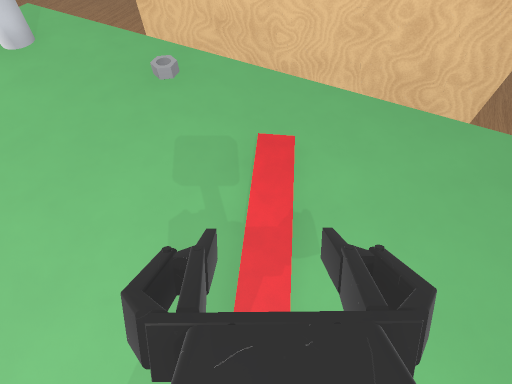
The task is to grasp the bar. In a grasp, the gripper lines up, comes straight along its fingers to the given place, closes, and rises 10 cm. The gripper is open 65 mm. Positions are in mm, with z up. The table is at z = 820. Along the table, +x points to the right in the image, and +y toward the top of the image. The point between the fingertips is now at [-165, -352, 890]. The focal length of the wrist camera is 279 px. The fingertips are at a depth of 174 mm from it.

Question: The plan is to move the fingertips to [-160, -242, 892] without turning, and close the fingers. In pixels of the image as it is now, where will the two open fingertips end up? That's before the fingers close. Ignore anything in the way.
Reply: [233, 123] and [310, 123]

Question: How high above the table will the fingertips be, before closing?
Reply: 72 mm

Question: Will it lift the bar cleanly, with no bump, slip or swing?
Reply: No.
